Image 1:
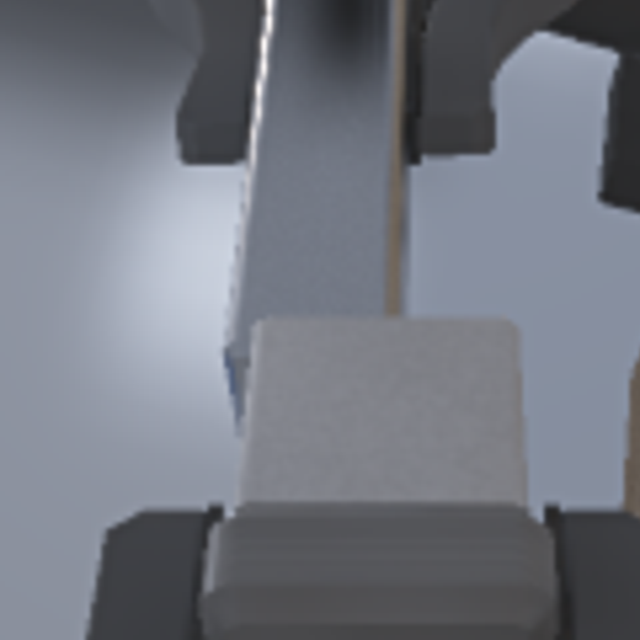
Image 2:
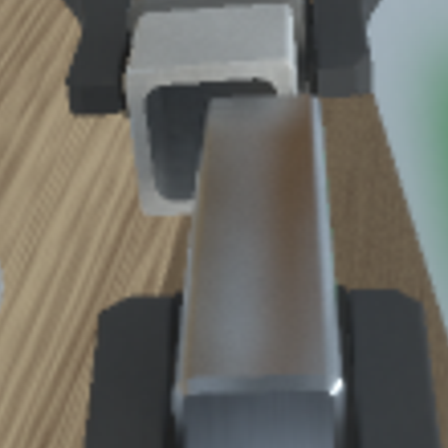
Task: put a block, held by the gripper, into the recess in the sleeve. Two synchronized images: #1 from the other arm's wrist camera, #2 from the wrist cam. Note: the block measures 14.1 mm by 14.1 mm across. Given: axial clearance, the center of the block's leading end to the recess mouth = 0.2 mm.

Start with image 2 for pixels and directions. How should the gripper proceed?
Twist the block 3 degrees counterclockwise, as seen from its rear end. Shift the block 6 mm left. Then guide it straight in.
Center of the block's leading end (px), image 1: (316,403)
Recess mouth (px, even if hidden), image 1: (387,398)
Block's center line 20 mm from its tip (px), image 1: (328,220)
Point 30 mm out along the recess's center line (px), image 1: (394,137)
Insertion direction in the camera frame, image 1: [0.00, 0.60, -0.80]
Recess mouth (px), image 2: (215,140)
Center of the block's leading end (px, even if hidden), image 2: (263,144)
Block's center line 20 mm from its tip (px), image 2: (262,242)
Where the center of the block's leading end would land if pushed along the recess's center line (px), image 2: (263,143)
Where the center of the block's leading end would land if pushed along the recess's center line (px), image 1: (316,404)
